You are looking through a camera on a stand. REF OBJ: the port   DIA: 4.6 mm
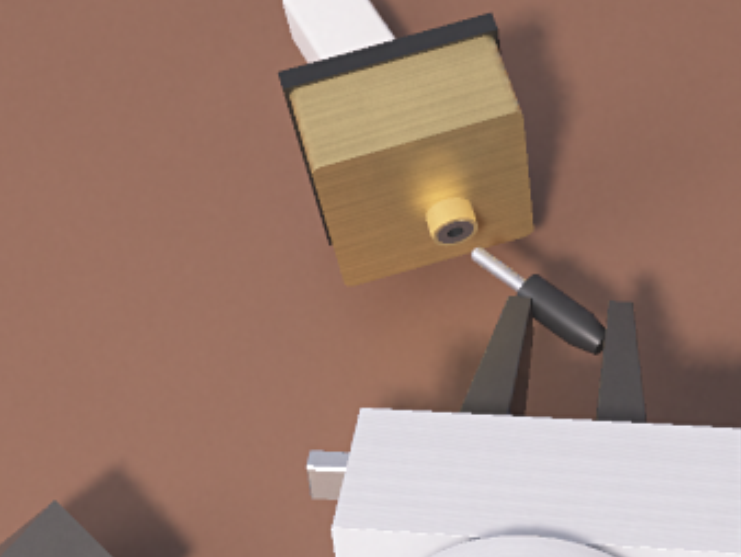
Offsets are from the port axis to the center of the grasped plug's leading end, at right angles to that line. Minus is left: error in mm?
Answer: 3.2 mm
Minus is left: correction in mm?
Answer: -3.2 mm
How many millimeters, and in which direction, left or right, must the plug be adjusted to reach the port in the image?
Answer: 3.2 mm, left
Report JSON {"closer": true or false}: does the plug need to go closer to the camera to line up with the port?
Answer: {"closer": false}
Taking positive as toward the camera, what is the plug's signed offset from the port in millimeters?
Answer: +2.0 mm
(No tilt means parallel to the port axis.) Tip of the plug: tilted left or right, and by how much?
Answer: Left by 32.3°
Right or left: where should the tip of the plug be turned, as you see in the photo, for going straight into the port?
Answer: right
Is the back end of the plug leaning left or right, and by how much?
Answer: Right, 32.3°
